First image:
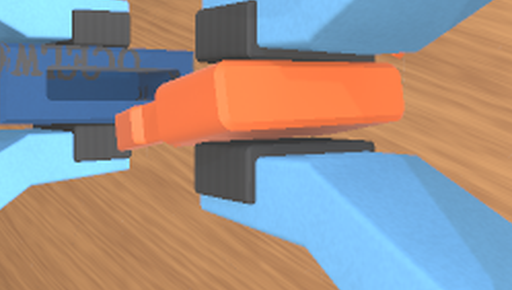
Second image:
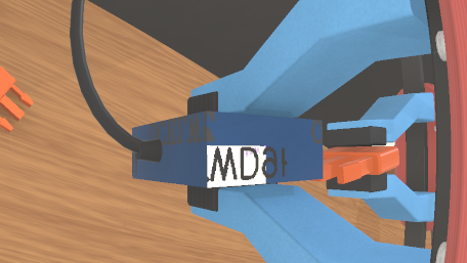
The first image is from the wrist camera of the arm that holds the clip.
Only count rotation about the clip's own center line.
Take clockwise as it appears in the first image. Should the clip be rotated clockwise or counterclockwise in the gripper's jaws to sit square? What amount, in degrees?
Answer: 2° clockwise
